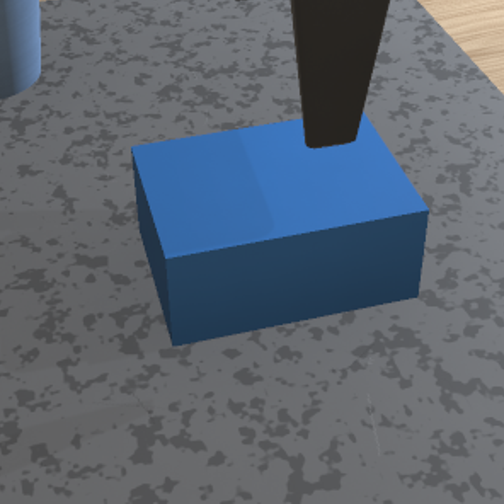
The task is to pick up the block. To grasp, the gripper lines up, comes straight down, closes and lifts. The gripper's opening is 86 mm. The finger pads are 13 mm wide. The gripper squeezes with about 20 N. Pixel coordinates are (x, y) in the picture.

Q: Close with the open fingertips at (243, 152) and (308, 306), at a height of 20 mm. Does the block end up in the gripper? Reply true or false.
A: true
